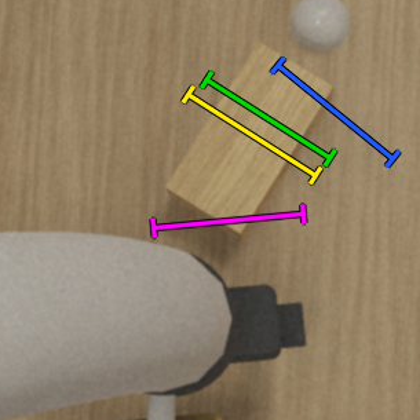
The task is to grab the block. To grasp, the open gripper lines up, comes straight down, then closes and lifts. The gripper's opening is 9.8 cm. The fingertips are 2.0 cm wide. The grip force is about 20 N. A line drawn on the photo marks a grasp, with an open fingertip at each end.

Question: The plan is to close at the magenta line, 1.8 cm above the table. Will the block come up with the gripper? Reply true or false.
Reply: false
